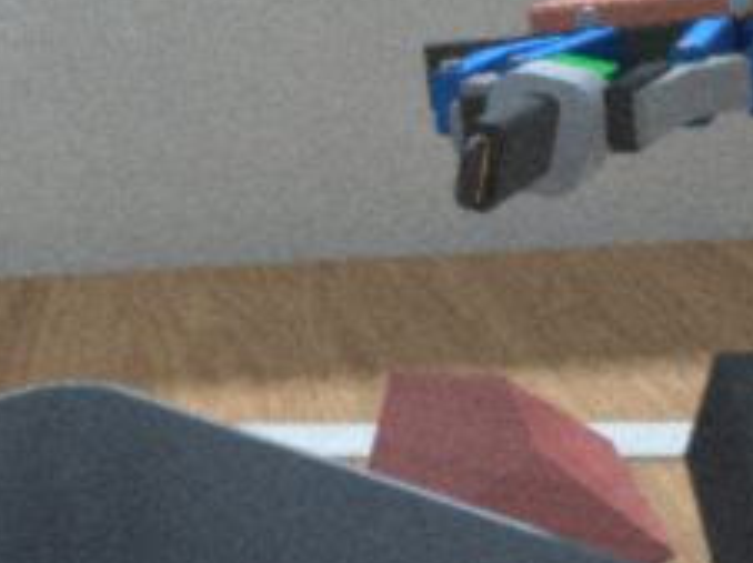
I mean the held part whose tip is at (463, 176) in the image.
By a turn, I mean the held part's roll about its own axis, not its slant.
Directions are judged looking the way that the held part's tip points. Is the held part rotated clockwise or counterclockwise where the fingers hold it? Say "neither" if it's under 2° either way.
Counterclockwise

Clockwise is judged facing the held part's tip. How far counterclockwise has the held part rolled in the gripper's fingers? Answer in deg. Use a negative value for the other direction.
-16
